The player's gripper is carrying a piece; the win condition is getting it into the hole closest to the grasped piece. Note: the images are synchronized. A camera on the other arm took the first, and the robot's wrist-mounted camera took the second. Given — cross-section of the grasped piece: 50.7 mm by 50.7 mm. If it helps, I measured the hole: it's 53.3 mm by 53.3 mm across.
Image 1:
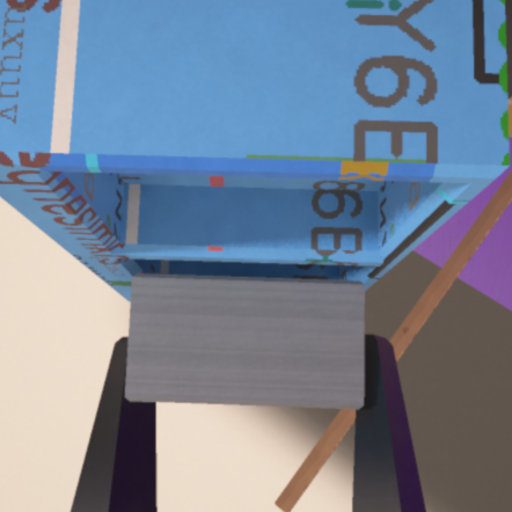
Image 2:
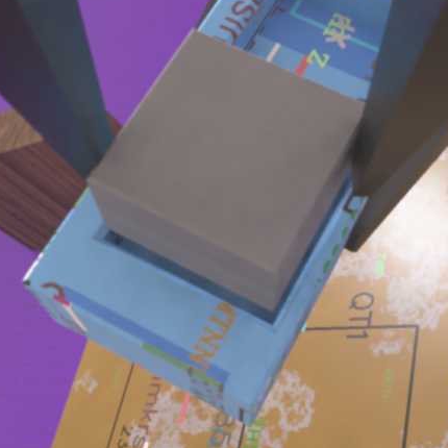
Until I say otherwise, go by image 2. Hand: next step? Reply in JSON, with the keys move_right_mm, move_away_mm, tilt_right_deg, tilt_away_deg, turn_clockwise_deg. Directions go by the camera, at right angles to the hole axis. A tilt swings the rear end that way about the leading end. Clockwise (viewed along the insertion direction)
{"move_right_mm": -0.2, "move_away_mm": -0.3, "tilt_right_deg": 0, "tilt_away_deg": 0, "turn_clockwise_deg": 0}
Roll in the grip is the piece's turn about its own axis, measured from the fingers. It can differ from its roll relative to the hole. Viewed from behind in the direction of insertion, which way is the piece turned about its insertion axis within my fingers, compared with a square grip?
Clockwise
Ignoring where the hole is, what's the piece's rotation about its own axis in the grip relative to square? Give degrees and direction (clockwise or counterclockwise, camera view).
27° clockwise
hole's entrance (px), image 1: (247, 282)
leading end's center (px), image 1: (247, 292)
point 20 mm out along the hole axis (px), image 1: (245, 362)
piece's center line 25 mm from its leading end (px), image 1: (244, 393)
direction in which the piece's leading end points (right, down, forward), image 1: [0.04, -0.99, 0.16]
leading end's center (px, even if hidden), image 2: (233, 195)
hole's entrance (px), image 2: (232, 201)
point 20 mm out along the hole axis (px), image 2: (232, 164)
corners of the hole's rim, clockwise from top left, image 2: (196, 94), (357, 167), (273, 323), (101, 236)
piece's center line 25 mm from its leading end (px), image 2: (232, 146)
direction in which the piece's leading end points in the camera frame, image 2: [0.00, 0.35, 0.94]
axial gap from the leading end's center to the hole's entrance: 2.7 mm
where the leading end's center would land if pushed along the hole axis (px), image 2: (233, 199)
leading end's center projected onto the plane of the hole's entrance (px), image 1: (247, 282)
